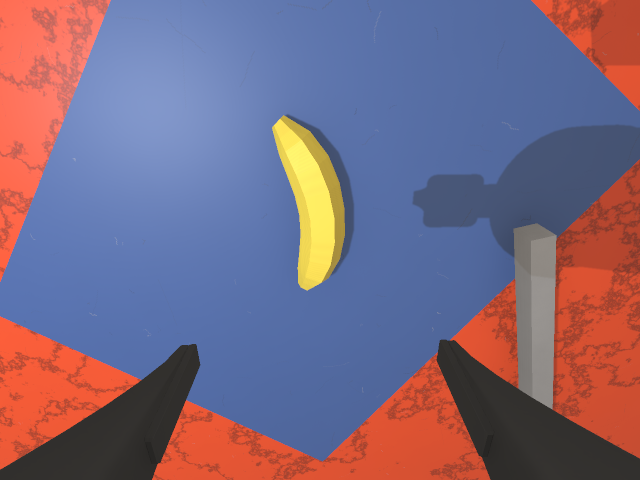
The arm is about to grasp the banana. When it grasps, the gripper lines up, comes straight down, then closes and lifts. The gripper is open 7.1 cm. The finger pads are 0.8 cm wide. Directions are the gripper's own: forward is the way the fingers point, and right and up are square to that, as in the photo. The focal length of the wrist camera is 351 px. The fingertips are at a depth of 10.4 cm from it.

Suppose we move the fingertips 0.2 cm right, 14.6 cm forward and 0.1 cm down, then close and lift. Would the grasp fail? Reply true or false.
true

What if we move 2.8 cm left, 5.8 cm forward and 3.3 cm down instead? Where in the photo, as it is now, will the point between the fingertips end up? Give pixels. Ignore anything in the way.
(261, 324)

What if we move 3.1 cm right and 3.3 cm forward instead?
(397, 290)

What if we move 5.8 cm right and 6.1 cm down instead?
(476, 479)

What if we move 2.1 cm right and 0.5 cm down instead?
(386, 363)

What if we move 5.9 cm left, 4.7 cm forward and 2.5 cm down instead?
(185, 326)

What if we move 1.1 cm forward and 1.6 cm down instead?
(318, 366)

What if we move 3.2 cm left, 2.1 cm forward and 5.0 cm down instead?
(240, 413)

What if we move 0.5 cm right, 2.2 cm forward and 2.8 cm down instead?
(331, 369)
